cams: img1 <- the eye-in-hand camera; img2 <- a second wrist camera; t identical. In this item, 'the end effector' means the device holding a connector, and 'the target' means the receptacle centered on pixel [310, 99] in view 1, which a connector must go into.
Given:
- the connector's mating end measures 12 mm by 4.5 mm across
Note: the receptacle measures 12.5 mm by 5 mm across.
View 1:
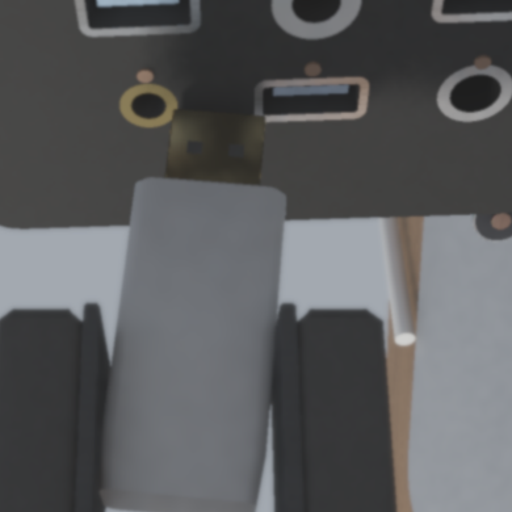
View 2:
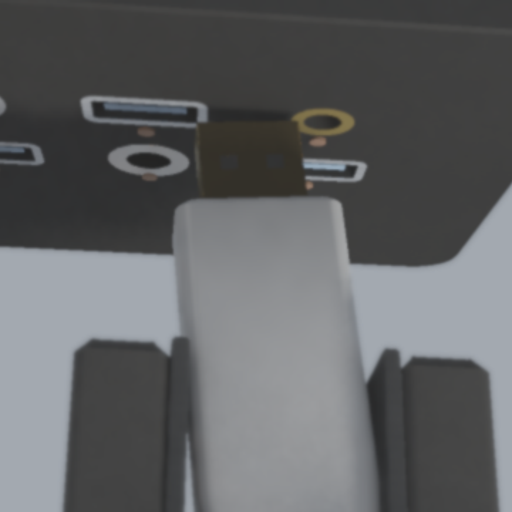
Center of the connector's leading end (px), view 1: (219, 121)
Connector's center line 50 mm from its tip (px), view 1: (179, 494)
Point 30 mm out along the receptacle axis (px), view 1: (326, 283)
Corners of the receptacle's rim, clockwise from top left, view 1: (262, 86), (360, 83), (357, 112), (262, 115)
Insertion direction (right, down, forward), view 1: [0.00, -0.83, 0.55]
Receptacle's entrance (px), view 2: (145, 112)
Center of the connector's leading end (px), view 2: (245, 131)
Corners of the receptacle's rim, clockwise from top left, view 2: (90, 99), (198, 106), (197, 123), (93, 117)
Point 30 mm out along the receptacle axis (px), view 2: (132, 360)
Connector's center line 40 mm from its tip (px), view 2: (280, 451)
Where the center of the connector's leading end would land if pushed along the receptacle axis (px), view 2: (246, 114)
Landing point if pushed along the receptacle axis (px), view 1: (219, 109)

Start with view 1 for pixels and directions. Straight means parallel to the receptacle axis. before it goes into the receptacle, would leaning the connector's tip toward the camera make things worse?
yes

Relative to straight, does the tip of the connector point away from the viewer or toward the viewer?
toward

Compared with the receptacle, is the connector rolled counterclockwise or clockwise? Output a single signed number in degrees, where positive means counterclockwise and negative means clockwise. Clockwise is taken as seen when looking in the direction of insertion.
-3

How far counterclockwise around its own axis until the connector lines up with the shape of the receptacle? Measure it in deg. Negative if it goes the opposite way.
3

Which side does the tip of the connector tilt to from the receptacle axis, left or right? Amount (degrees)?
Right, 7°

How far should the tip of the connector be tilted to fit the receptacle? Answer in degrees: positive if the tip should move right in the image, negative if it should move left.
-7°

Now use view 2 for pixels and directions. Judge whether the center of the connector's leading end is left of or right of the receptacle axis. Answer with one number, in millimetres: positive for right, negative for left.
11.9
